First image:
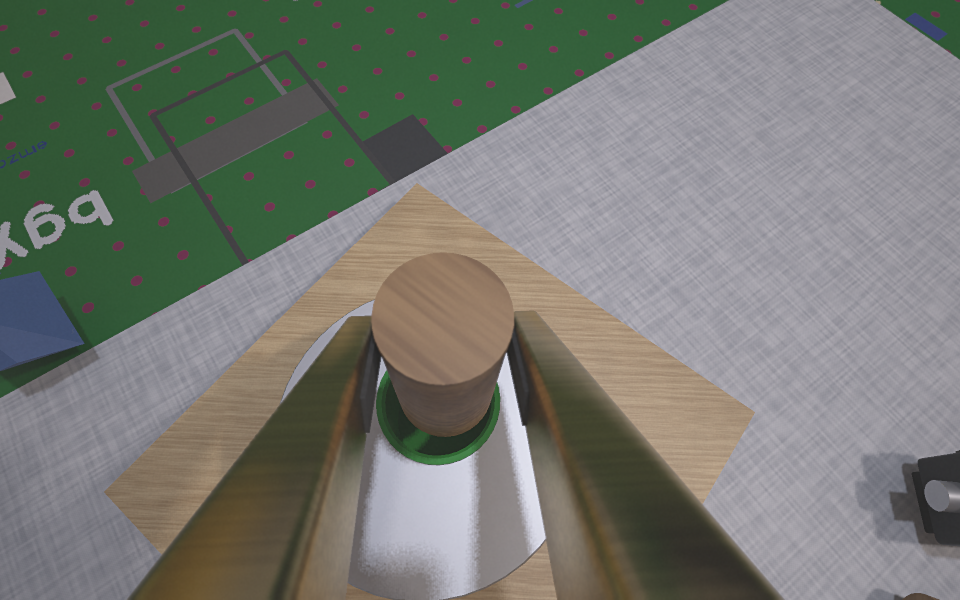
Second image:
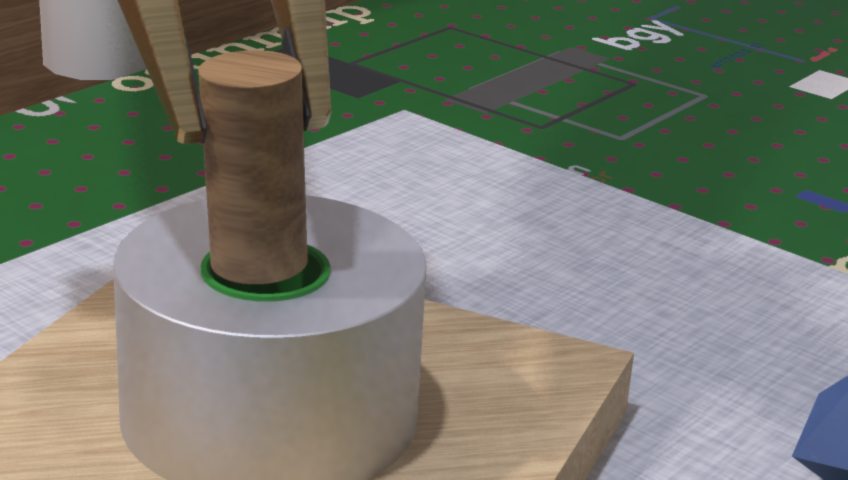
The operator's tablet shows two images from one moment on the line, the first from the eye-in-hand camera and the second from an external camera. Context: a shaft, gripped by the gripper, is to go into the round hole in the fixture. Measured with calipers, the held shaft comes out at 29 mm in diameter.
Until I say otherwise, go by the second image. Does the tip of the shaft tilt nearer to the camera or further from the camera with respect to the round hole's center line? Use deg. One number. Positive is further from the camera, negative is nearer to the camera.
1

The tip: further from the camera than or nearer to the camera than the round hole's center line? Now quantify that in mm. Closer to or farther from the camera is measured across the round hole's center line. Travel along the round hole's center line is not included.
nearer, 2.9 mm

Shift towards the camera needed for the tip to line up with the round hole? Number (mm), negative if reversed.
-2.9

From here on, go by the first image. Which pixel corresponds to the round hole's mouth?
(438, 399)

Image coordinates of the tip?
(445, 389)

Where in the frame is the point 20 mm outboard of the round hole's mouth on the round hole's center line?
(433, 383)

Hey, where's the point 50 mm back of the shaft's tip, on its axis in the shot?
(443, 334)

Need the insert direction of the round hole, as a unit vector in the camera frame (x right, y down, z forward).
[0.00, 0.40, 0.92]

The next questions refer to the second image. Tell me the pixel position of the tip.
(259, 260)

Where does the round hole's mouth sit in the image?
(265, 265)

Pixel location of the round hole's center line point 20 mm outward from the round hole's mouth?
(266, 206)

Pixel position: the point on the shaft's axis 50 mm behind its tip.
(252, 106)

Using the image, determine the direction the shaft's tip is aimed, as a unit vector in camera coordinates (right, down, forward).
[-0.01, 0.89, 0.46]

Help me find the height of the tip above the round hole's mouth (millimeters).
3.2 mm

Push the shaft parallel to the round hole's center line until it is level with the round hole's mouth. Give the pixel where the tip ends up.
(259, 270)

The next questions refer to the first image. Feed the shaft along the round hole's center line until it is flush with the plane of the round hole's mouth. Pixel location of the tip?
(446, 391)
